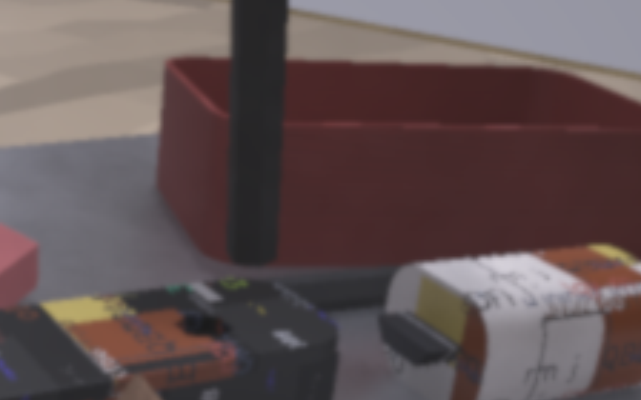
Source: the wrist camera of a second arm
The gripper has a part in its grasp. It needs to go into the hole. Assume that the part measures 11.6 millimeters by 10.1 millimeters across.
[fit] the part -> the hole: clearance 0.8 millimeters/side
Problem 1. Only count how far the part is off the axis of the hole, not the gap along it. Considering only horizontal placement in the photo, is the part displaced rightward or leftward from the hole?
It's displaced rightward.

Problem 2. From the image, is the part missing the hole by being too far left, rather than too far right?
No

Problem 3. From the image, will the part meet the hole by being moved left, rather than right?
Yes

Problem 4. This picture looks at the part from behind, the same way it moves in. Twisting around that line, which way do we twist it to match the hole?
Counterclockwise.

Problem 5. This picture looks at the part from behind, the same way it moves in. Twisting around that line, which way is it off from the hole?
Clockwise.

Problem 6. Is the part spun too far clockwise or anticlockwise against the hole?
clockwise

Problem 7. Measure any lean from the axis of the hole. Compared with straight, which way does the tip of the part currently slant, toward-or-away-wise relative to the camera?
Away from the camera

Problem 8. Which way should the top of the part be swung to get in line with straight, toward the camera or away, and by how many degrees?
Away from the camera, 8°

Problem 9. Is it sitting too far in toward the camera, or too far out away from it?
Too far out away from it

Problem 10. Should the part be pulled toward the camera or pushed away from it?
pulled

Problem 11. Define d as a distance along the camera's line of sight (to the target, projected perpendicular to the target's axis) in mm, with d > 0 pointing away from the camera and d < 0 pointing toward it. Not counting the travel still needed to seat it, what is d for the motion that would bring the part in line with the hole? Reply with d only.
-7

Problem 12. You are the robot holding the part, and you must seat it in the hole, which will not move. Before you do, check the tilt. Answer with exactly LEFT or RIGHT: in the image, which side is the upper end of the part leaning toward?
LEFT

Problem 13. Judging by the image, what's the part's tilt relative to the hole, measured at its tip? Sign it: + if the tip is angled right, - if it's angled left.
4°

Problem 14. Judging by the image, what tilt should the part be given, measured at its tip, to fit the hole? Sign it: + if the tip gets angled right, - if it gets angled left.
-4°
